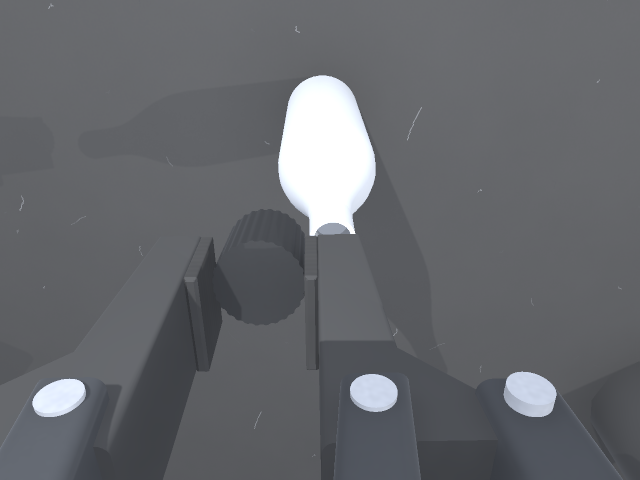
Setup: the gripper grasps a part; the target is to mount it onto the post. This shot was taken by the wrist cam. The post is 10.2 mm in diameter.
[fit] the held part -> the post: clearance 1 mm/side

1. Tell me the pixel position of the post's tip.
(332, 239)
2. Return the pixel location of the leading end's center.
(267, 246)
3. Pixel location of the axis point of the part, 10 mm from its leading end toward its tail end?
(263, 266)
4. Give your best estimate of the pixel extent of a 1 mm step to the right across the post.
4.6
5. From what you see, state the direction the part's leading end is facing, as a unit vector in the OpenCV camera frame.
[-0.02, -0.35, 0.94]
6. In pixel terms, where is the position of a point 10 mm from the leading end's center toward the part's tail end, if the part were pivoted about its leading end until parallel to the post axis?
(263, 272)
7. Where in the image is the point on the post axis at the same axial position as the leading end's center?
(334, 257)
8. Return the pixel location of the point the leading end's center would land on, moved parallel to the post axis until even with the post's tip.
(270, 228)
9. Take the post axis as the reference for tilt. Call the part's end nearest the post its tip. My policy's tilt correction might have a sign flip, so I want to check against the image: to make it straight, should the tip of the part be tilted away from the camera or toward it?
The tip should be tilted toward the camera.
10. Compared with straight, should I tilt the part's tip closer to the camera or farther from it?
Closer to the camera.
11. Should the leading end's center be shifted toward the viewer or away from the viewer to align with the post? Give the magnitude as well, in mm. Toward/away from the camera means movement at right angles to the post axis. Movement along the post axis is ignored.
Away, 2 mm
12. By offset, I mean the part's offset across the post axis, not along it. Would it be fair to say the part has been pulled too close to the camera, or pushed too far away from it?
pulled
